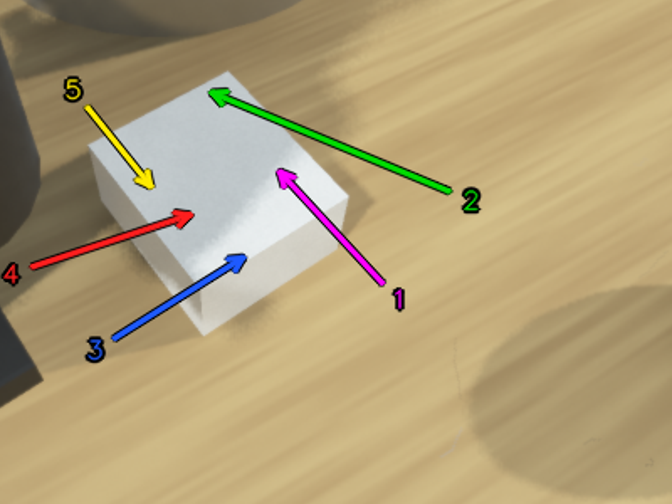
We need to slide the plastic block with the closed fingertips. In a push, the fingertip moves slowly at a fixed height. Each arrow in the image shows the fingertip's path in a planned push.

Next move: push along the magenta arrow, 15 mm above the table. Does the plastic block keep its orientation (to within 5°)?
No
